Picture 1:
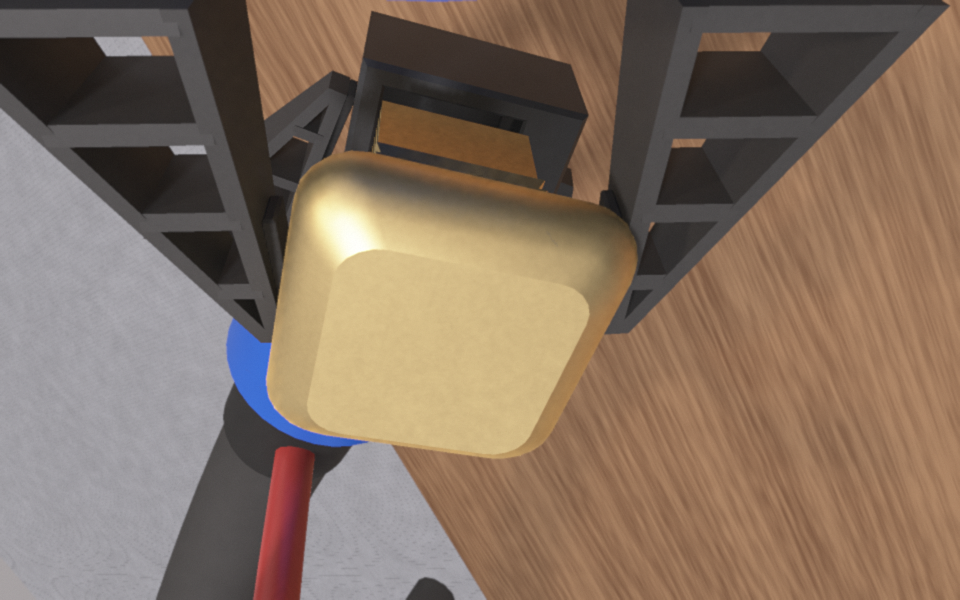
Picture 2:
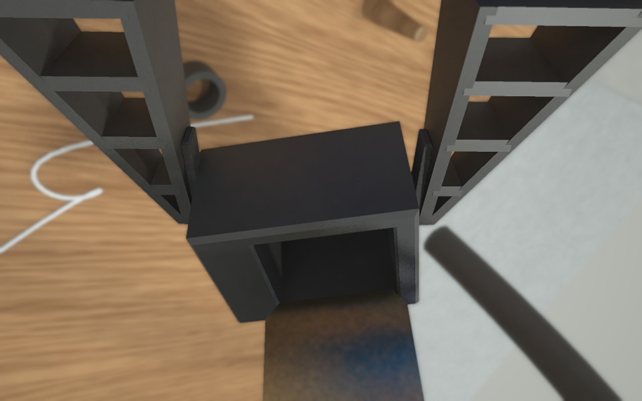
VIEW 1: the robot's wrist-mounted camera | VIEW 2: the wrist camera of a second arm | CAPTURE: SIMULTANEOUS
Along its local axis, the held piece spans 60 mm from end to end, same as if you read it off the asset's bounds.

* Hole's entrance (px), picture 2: (331, 275)
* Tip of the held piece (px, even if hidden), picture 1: (438, 169)
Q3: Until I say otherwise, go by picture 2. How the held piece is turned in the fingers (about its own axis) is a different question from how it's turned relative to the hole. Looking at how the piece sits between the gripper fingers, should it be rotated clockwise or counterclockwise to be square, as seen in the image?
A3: Counterclockwise
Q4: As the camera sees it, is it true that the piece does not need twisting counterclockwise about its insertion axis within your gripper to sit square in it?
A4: No
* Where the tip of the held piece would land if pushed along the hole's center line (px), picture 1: (438, 147)
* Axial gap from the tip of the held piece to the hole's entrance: 10 mm
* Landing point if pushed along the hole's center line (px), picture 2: (339, 284)
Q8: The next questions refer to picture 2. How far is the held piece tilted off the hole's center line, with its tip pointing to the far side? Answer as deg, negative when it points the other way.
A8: 0
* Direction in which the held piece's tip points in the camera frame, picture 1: [-0.05, -0.64, 0.76]
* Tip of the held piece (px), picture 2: (342, 321)
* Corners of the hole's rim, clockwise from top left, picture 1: (384, 88), (523, 122), (483, 234), (358, 208)
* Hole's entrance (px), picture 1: (438, 167)
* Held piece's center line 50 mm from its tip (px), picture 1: (441, 323)
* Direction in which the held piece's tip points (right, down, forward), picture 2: [-0.04, -0.77, 0.64]
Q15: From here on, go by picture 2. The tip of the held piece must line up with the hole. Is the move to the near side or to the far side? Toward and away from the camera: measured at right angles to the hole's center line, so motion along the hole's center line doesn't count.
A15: Near side
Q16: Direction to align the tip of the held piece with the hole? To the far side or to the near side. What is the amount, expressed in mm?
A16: Near side, 5 mm
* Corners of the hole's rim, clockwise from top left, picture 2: (252, 246), (393, 229), (398, 299), (282, 312)
